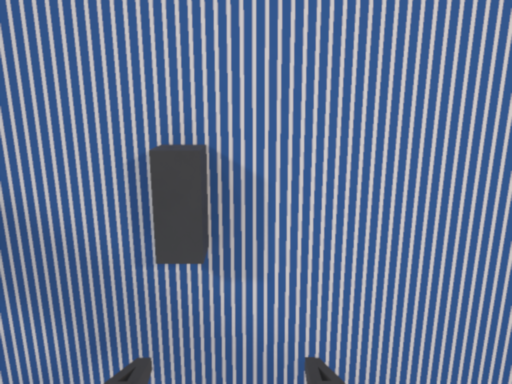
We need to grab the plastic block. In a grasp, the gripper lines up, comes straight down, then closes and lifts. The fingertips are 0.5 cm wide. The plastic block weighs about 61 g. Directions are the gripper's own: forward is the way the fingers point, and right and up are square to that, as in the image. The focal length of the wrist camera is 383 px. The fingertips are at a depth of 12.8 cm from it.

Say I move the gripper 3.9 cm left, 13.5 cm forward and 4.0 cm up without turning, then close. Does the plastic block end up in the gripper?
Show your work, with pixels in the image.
Open fingertips: (143, 171) and (221, 171)
Their height above the table: 1.3 cm
Way in: clear.
The fingers overlap it by 1.7 cm from their tips.
Width at the pads: 3.0 cm
Once gripped, the pads press on it head-on.
Weight: about 61 g
Center of mass: (181, 202), 2.1 cm horizontally from the middle of where it's gripped
The pads can hold that.
Answer: Yes

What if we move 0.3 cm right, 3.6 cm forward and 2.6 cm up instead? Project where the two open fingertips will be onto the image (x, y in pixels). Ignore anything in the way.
(178, 248) and (303, 248)

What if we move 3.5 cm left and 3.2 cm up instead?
(33, 276) and (194, 276)

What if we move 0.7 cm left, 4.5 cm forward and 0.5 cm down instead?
(164, 306) and (277, 306)

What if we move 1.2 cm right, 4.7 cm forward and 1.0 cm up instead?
(205, 273) and (319, 272)

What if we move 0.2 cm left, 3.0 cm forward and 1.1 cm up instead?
(165, 289) and (291, 289)

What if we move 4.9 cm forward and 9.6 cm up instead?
(168, 73) and (296, 72)

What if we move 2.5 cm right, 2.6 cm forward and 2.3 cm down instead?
(233, 367) and (356, 367)
